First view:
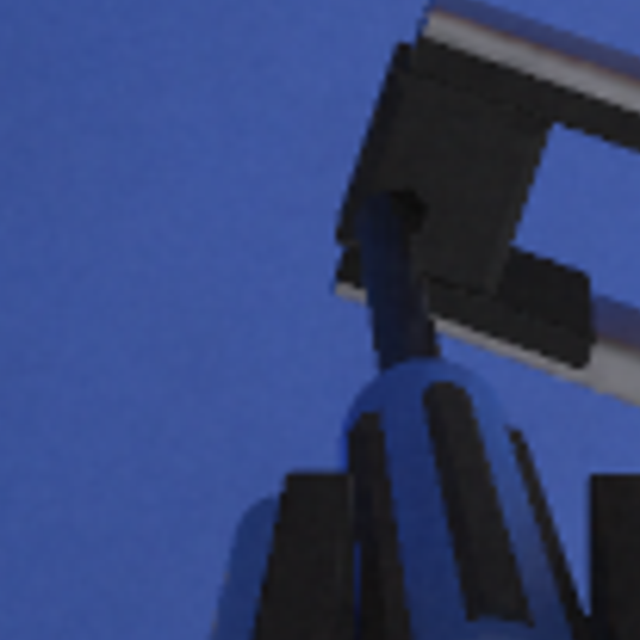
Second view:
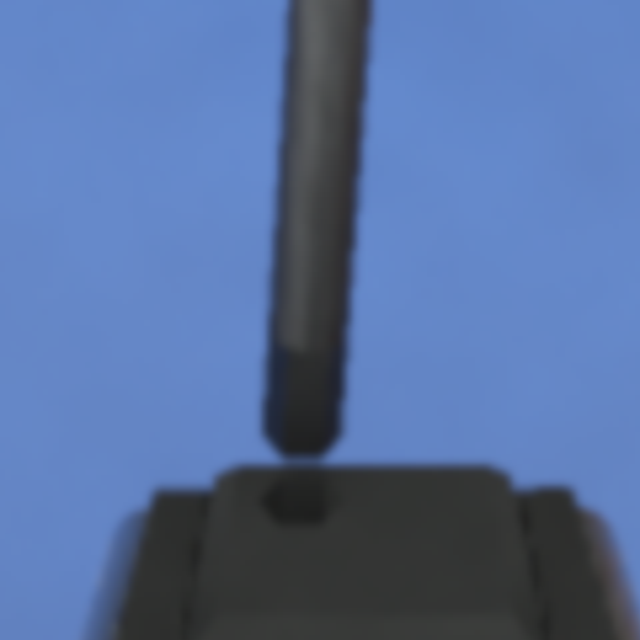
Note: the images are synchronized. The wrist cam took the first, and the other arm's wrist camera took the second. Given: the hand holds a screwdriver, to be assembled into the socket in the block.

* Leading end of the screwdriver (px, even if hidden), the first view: (380, 214)
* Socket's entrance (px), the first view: (402, 212)
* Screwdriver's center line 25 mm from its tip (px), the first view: (393, 280)
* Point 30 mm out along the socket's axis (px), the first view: (394, 305)
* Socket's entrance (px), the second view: (301, 500)
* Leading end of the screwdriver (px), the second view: (301, 440)
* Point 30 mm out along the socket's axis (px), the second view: (295, 132)
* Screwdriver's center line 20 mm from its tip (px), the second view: (316, 211)
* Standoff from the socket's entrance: 3 mm
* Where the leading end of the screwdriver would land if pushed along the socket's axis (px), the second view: (301, 479)
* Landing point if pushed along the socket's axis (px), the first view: (381, 205)
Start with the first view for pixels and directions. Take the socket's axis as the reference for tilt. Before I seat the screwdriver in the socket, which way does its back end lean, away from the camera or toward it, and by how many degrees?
Toward the camera, by 3.4 degrees.
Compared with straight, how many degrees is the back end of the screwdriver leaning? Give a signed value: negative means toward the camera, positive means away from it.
-3.4°
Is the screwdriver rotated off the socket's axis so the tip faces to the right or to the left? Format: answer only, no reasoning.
Left
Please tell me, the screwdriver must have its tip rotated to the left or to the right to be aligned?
To the right.
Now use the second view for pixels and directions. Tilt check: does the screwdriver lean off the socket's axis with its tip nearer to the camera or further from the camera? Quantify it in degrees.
5.0 degrees further
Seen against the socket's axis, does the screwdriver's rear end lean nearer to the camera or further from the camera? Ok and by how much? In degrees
5.0 degrees nearer
